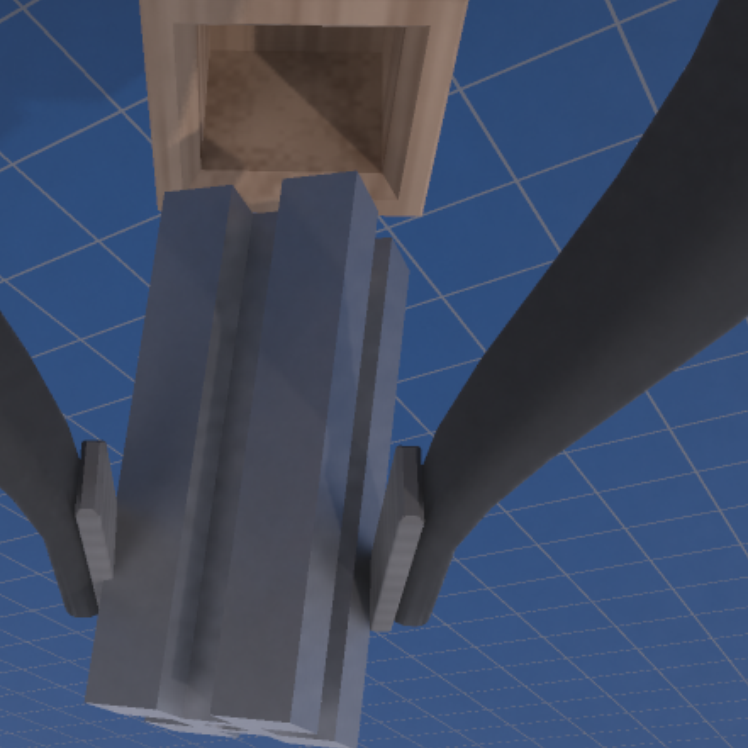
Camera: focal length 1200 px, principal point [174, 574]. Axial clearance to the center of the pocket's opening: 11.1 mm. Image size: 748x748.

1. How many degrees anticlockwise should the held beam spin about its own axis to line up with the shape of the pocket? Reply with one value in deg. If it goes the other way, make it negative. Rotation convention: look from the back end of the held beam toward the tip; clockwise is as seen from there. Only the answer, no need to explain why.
-21
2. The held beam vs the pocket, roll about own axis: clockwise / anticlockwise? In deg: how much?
21° anticlockwise
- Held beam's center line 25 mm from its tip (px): [261, 461]
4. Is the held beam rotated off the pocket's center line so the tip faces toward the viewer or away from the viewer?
Toward
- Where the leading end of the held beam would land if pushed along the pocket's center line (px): [294, 149]
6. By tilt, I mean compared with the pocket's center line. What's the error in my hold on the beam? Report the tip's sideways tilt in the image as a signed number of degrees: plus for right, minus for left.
5°
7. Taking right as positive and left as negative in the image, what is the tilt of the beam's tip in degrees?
5°
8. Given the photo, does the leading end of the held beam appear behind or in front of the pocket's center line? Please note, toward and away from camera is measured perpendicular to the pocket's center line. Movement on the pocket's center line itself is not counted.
Behind
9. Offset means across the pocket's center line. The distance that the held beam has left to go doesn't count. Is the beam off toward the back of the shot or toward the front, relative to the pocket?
Toward the back
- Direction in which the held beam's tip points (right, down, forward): [0.14, -0.97, 0.20]
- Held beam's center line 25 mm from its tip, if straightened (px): [284, 444]
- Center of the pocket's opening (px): [294, 118]
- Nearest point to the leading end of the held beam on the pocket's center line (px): [291, 204]
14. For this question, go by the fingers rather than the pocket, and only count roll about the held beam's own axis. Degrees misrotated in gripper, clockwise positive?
-22°
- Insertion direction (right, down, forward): [0.07, -0.92, 0.38]
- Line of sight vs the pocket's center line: 46°
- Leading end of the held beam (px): [291, 232]
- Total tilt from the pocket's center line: 12°
